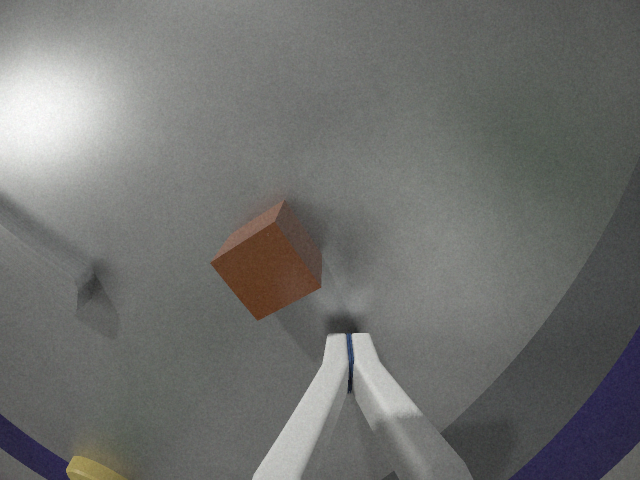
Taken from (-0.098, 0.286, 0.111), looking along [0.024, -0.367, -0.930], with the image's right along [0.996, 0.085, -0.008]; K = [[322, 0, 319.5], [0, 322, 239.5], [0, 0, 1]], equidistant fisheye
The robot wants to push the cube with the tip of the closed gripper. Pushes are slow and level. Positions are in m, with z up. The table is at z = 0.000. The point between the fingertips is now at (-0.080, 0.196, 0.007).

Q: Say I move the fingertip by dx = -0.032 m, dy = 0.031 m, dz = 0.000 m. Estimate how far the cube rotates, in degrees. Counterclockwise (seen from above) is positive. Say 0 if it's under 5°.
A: -32

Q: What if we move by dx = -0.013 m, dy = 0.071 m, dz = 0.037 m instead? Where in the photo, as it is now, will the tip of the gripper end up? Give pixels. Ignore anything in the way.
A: (340, 209)
